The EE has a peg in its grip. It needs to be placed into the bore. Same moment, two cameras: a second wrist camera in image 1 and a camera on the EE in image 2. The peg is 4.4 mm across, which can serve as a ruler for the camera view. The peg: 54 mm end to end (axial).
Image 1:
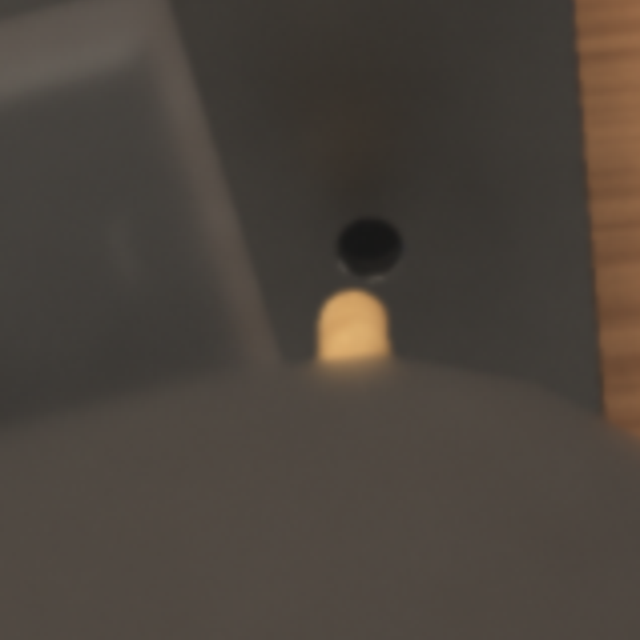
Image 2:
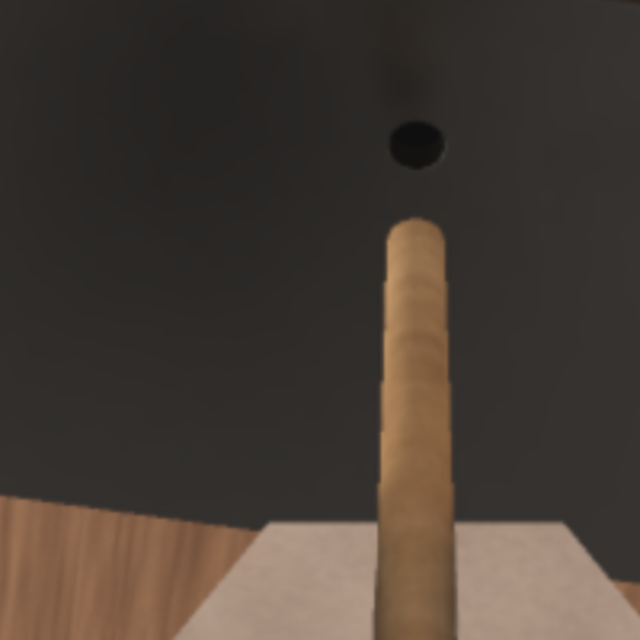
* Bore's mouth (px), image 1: (369, 249)
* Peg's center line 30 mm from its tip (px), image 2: (416, 548)
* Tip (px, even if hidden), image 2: (416, 239)
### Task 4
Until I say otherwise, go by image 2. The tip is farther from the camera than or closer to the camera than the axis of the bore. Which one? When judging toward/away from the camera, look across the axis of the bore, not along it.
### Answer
Farther
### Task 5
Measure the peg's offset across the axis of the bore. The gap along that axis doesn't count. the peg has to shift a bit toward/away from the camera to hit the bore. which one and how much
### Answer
toward, 1 mm
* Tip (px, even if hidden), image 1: (353, 319)
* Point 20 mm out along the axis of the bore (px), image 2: (416, 294)
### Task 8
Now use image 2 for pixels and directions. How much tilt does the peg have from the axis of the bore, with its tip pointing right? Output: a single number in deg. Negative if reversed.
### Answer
0
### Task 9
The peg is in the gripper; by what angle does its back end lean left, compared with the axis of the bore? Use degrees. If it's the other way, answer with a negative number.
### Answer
0
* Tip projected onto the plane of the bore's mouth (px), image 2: (416, 160)
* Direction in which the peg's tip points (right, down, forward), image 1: [0.00, -0.21, 0.98]
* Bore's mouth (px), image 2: (416, 146)
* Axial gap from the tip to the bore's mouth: 11 mm
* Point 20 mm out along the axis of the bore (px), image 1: (376, 372)
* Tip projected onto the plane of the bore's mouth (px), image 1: (351, 253)
